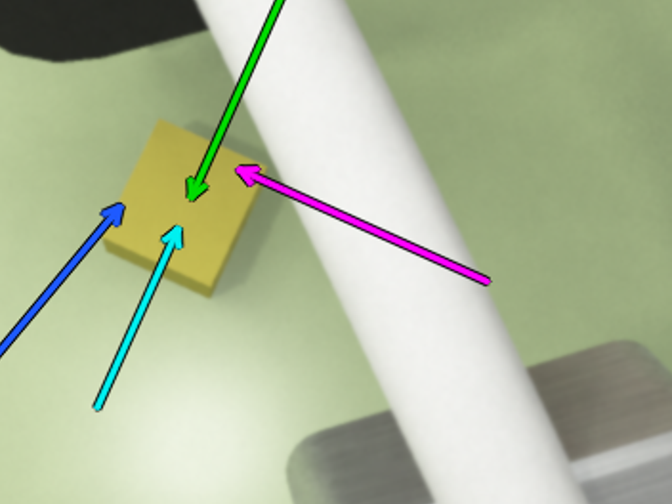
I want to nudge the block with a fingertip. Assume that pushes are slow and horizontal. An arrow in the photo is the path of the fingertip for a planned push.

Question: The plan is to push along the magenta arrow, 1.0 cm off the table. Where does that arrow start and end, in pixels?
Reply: From (487, 281) to (239, 169)

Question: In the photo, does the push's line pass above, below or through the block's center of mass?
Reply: Above it

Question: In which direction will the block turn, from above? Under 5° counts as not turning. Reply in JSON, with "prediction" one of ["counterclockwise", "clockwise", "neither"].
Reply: {"prediction": "counterclockwise"}
